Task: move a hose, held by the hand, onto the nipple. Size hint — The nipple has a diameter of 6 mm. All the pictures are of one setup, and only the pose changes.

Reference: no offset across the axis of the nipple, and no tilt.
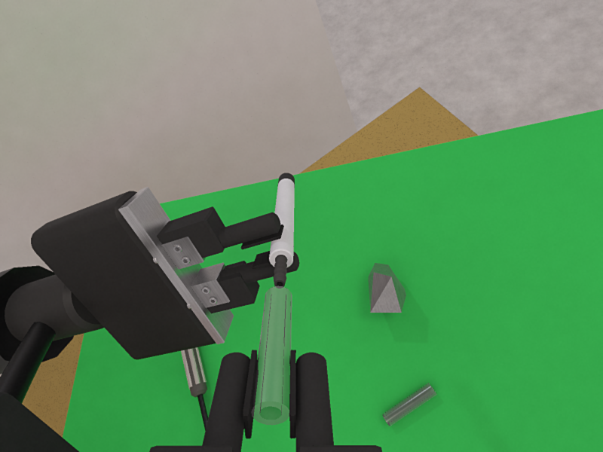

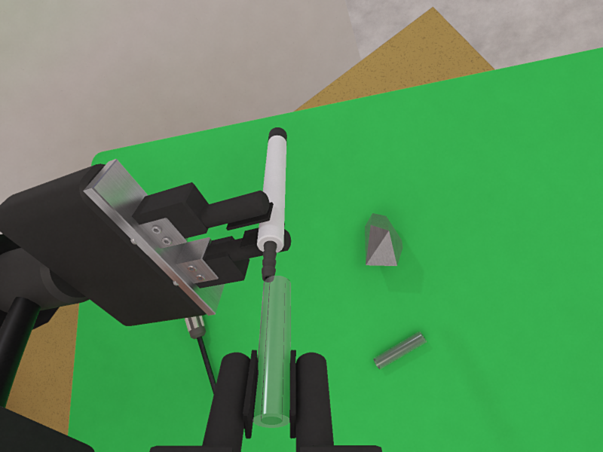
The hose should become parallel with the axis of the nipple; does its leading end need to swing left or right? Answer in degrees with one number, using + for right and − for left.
0
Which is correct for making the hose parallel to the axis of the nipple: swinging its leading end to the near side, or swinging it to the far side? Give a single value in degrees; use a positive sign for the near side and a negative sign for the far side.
0
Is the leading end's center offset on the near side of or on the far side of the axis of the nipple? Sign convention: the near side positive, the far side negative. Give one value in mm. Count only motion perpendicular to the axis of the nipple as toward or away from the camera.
-3
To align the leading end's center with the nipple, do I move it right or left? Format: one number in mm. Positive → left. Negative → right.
4
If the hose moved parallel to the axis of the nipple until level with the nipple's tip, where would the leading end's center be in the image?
x=277, y=283
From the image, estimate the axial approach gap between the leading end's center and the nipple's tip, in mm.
0

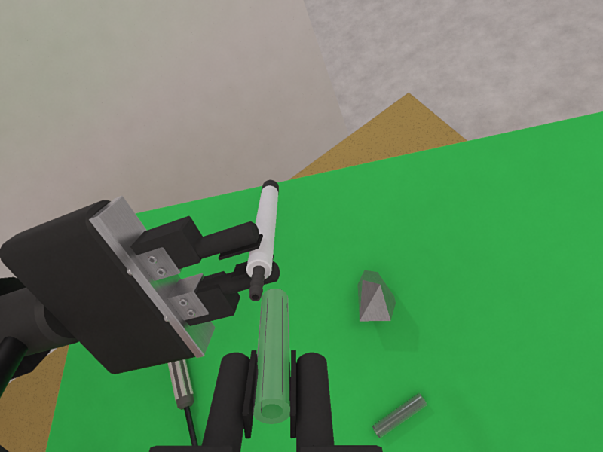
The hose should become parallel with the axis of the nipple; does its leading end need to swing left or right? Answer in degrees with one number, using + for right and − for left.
1
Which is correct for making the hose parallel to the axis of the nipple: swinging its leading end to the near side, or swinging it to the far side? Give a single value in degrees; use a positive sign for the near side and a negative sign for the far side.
2
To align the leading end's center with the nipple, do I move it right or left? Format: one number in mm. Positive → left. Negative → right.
8
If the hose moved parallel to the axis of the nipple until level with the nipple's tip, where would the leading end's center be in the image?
x=275, y=298
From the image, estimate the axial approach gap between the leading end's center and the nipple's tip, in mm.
0

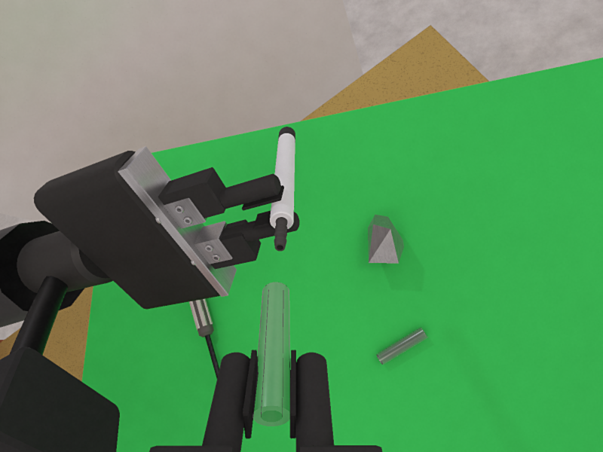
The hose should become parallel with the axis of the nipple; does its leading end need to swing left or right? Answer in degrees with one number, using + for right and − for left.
1
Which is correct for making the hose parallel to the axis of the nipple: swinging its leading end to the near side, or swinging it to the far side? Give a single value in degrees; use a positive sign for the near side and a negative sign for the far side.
5
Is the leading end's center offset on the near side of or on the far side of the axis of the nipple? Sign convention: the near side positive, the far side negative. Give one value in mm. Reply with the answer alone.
-6
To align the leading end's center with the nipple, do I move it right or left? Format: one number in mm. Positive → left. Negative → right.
0
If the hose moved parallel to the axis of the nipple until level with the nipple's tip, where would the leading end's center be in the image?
x=278, y=256
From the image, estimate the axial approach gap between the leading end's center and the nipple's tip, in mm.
21

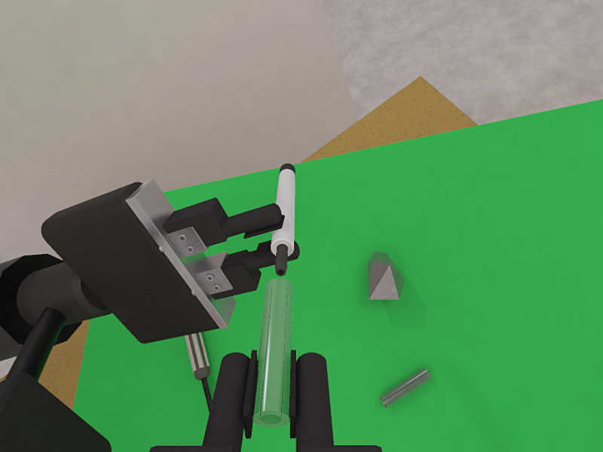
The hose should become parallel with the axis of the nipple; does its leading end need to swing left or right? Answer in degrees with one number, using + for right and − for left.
0
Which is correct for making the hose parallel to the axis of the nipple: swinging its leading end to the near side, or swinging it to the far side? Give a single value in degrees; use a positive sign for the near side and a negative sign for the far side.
-8
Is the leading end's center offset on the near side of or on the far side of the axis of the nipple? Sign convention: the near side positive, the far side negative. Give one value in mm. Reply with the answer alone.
6
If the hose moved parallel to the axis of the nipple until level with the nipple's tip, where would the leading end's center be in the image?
x=281, y=262
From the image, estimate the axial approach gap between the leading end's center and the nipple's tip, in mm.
17

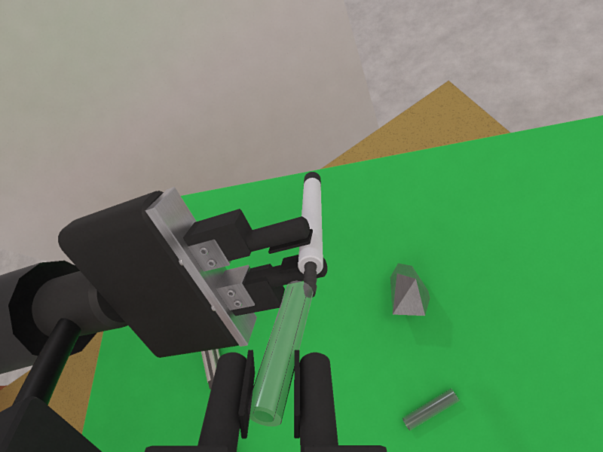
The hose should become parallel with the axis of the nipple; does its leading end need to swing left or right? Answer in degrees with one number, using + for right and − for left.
-10
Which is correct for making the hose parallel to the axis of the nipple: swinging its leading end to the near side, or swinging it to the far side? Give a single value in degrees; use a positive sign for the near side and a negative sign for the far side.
-6
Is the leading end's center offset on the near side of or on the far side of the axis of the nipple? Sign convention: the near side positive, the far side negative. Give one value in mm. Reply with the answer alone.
4
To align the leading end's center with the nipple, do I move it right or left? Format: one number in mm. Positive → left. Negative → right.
-4
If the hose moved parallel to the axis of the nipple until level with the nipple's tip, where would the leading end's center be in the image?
x=300, y=286
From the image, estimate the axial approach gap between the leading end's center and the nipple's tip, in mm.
2
